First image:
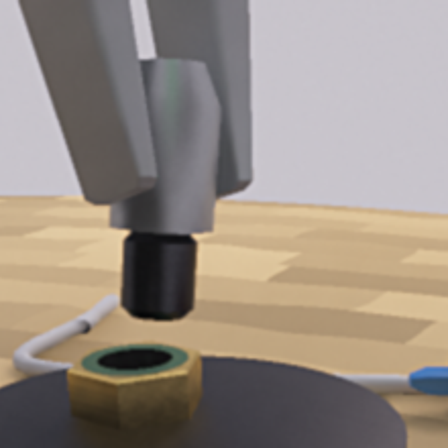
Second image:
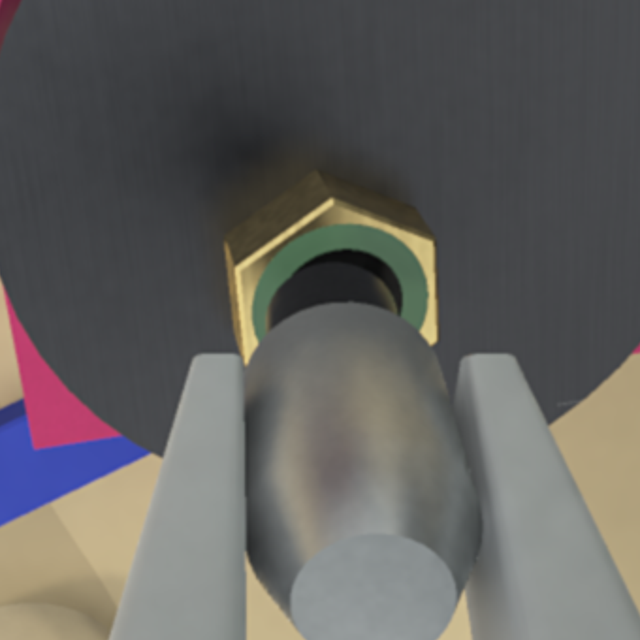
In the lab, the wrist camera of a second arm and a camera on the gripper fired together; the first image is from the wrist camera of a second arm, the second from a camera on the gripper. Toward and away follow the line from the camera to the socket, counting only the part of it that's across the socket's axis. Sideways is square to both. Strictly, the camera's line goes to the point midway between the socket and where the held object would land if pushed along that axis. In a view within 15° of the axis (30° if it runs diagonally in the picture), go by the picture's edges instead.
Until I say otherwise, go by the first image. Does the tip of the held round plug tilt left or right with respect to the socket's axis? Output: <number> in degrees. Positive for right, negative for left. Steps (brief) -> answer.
Tip at (156, 317)
30 mm back along its center line: (166, 127)
If it were straight, that would be at (147, 127)
The difference has a component of 19.6 px right
At about 6.6 px/mm, that's 19.6 / 6.6 = 3.0 mm
Its back end leans asin(3.0 / 30) = 6° that way, so its tip points left
Answer: -6

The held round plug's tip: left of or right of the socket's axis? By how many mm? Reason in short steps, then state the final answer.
Tip at (156, 317), socket at (134, 359)
Gap along the axis ≈ 6.9 mm
Pushed straight in, it lands at (159, 358)
Its miss has a component of 24.1 px right
Scale that way ≈ 6.24 px/mm
Offset = 24.1 / 6.24 = 3.9 mm
Answer: right, 3.9 mm

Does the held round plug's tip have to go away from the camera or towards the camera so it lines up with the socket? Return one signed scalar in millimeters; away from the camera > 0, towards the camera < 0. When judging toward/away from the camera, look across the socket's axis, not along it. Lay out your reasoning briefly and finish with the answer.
The first image: tip at (156, 317), socket at (134, 359)
The second image: tip at (330, 313), socket at (340, 306)
Let g be the gap along the axis, d the offset away from the first image's camera, and s the offset to the right in the first image
s ≈ 3.9 mm
In the first image it looks 6.4 mm out along the axis: 0.96 g + 0.29 d = 6.4
In the second image it looks -1.1 mm across the axis (right is positive): -0.9 d - 0.43 s = -1.1
Solving: g = 6.9 mm, d = -0.6 mm
Answer: 0.6

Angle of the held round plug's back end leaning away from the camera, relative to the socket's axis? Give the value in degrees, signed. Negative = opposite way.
5

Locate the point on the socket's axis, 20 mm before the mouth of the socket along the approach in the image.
(127, 236)

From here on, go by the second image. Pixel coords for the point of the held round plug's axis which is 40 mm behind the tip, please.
(372, 598)

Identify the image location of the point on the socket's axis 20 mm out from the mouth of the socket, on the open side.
(391, 413)

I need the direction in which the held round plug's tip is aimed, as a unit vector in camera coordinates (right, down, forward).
[0.00, -0.44, 0.90]

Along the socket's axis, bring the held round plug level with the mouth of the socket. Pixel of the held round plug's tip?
(315, 280)

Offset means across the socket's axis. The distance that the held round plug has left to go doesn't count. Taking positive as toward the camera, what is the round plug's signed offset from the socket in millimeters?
+3.7 mm

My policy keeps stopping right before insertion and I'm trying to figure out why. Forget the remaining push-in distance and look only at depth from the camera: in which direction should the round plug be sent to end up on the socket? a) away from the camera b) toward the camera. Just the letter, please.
a

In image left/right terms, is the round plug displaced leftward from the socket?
Yes

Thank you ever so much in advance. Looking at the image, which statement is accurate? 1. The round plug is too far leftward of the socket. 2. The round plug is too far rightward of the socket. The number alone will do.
1
